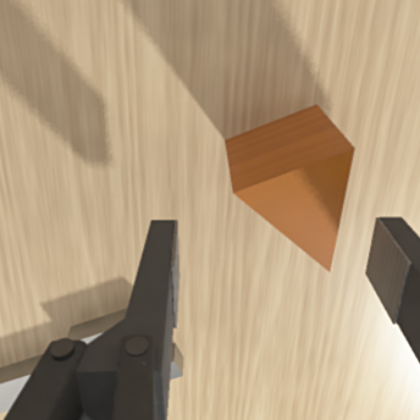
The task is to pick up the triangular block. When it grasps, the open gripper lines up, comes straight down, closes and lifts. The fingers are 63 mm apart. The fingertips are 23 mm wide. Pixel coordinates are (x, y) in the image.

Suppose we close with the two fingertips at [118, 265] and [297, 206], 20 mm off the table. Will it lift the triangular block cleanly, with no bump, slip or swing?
No
